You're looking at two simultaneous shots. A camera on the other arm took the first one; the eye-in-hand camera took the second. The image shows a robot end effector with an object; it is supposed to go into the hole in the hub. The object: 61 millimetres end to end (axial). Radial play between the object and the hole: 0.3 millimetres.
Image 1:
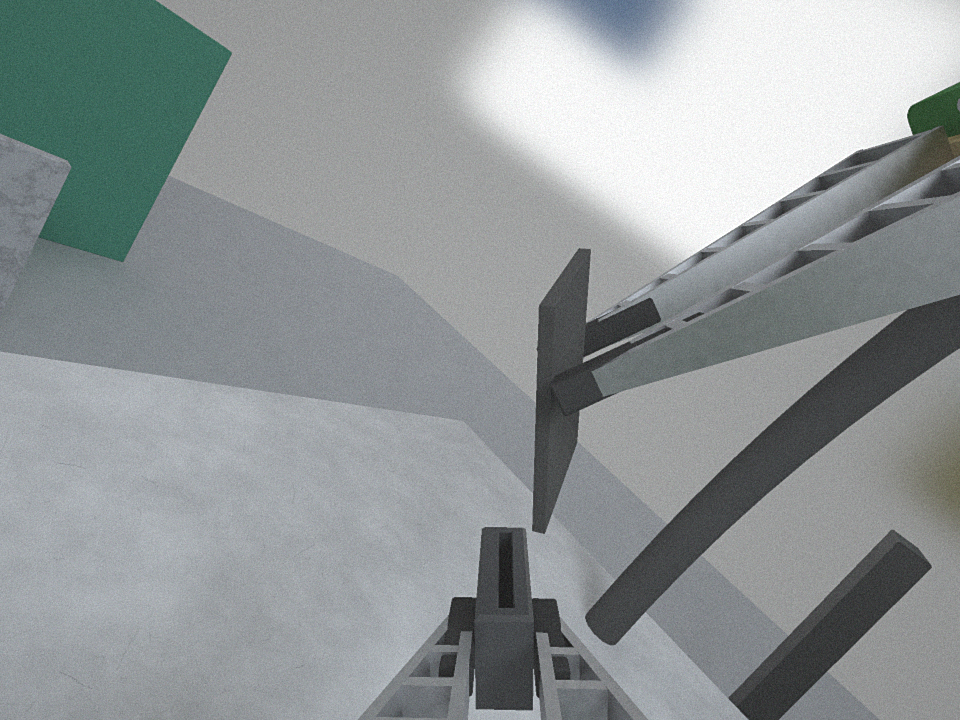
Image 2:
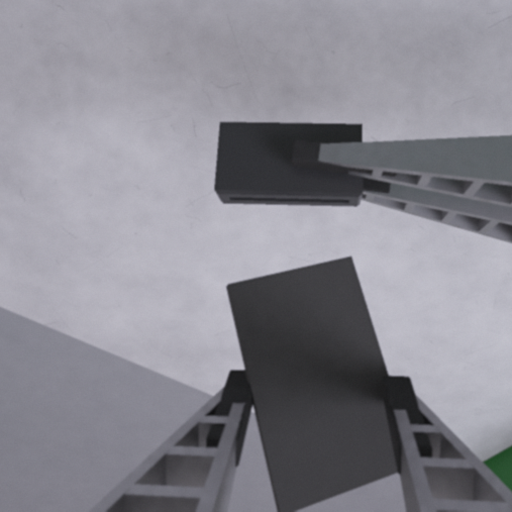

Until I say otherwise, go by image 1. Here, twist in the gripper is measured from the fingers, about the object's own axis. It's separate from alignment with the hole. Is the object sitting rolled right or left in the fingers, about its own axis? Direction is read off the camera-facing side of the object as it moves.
left
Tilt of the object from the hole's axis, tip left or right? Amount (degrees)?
left, 1°
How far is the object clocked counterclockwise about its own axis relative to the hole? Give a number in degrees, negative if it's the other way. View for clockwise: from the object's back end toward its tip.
-18
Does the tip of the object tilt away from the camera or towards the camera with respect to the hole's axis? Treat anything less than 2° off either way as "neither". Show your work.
If it were straight, the object would be seen about 68° from end-on
It's seen about 51° from end-on
Its back end leans 68 - 51 = 17° towards the camera, so its tip points away from the camera
Answer: away
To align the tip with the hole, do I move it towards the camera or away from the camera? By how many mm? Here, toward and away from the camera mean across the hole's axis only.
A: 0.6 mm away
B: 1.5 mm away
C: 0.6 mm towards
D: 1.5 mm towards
B
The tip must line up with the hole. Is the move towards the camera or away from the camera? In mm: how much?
away, 1.5 mm
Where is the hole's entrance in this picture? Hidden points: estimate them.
(505, 564)
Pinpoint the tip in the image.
(556, 483)
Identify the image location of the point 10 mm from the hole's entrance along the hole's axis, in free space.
(505, 532)
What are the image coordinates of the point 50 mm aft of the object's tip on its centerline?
(565, 316)
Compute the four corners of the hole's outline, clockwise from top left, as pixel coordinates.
(499, 531), (511, 531), (513, 607), (498, 607)
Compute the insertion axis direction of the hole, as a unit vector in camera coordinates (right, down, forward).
[0.01, 0.98, 0.18]
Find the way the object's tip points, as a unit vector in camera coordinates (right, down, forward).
[0.02, 0.89, 0.46]
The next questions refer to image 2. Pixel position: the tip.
(290, 270)
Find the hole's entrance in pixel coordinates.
(288, 200)
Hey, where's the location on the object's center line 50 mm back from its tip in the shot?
(338, 447)
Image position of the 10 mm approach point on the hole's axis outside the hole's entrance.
(287, 228)
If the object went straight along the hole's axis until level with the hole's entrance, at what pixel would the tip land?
(293, 188)
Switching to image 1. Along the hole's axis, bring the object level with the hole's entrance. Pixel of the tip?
(555, 569)
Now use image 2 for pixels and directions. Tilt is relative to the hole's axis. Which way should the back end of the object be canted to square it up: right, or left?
It should be canted left.
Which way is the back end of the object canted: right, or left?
It's canted right.
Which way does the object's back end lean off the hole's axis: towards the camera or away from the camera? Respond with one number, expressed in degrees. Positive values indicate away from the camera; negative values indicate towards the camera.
-1
